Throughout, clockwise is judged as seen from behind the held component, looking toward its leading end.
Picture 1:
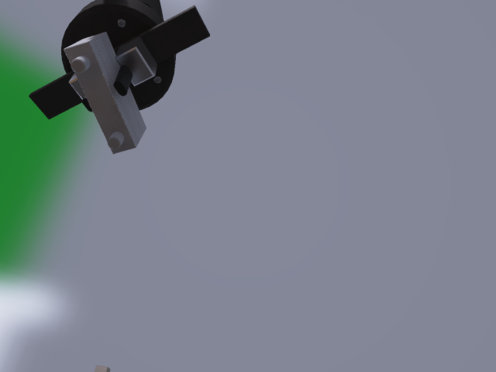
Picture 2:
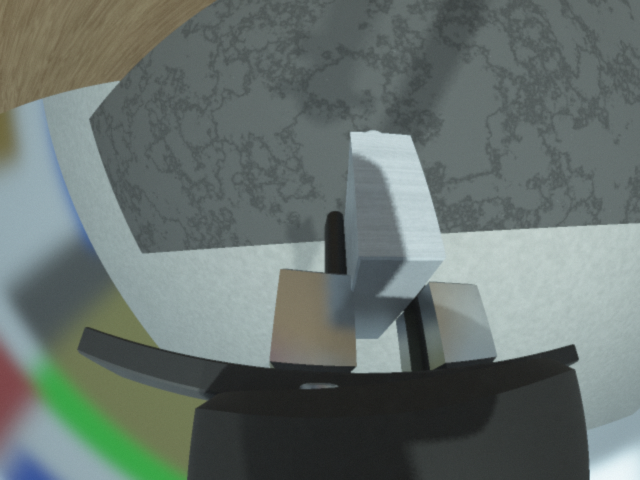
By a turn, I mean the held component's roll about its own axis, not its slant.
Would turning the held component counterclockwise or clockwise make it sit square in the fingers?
Clockwise
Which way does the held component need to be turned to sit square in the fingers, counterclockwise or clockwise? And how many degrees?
Clockwise, 10°
